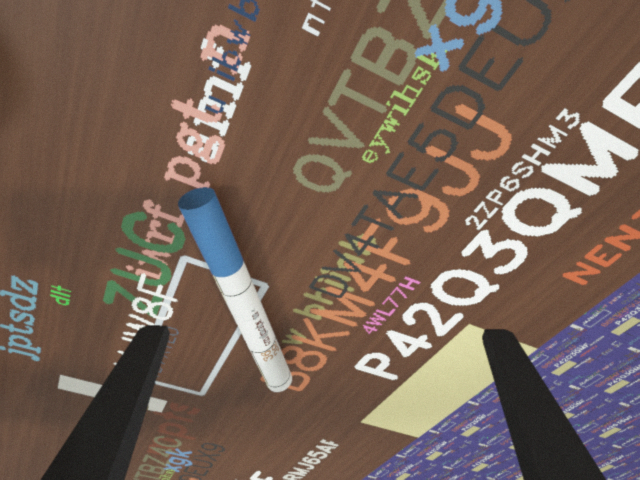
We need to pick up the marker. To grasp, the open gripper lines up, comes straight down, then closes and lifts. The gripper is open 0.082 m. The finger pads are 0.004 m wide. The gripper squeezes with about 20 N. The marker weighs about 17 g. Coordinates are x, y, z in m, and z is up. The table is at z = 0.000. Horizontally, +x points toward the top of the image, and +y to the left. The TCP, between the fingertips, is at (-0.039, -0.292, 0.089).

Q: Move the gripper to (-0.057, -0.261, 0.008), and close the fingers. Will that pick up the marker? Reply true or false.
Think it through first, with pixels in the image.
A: Open fingertips: (158, 205) and (349, 206)
Their height above the table: 0.008 m
Way in: clear.
The fingers overlap it by 0.008 m from their tips.
Width at the pads: 0.015 m
Once gripped, the pads press on it head-on.
Weight: about 17 g
Center of mass: (245, 306), 0.066 m horizontally from the middle of where it's gripped
The pads can hold that.
Answer: true
